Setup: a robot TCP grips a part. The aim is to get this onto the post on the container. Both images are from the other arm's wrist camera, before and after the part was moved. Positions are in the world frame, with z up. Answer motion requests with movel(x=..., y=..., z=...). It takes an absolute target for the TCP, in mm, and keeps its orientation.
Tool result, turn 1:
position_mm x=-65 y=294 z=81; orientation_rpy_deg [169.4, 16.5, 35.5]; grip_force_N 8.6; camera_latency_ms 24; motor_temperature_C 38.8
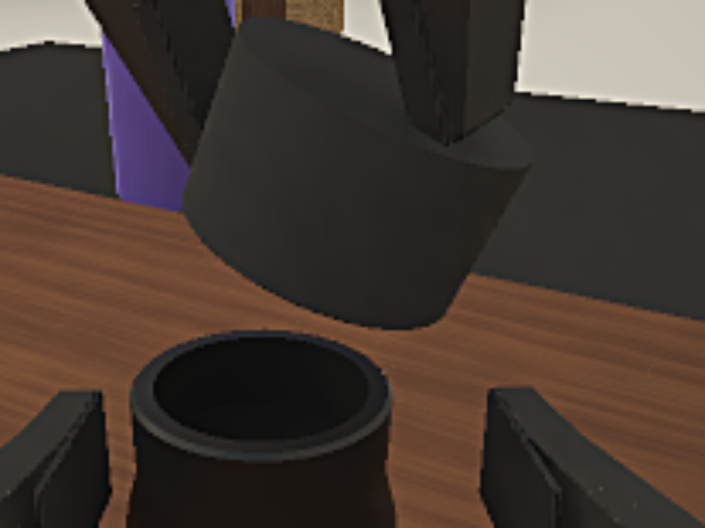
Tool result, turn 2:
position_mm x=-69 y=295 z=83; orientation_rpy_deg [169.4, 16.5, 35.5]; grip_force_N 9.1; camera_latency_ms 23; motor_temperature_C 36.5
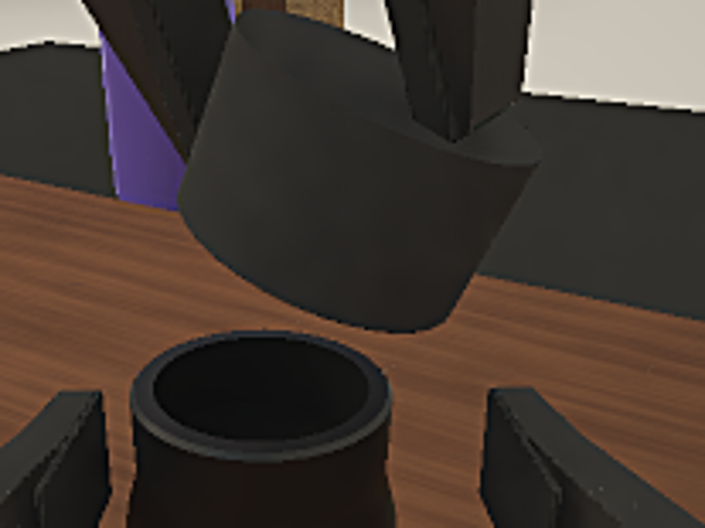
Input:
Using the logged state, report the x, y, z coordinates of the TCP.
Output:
x=-69 y=295 z=83
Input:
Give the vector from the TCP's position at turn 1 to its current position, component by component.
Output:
x=-4 y=1 z=2
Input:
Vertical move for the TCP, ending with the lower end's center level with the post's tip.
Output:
movel(x=-69, y=295, z=62)
